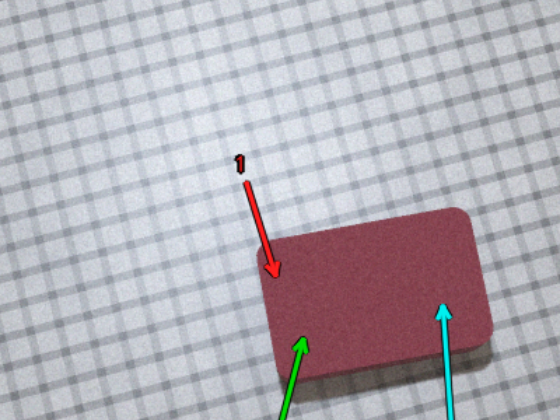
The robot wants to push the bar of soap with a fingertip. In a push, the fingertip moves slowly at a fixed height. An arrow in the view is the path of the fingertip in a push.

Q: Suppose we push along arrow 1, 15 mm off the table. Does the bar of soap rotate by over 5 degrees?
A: Yes.
